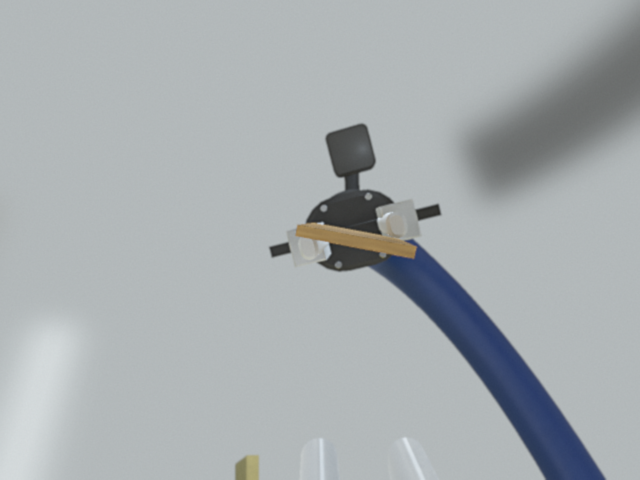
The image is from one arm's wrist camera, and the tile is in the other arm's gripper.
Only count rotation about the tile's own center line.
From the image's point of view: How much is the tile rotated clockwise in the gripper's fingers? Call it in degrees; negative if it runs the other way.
25
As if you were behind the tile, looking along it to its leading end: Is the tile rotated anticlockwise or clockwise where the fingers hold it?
anticlockwise
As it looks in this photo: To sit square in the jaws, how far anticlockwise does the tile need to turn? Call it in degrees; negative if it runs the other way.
25
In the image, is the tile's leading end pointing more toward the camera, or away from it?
toward
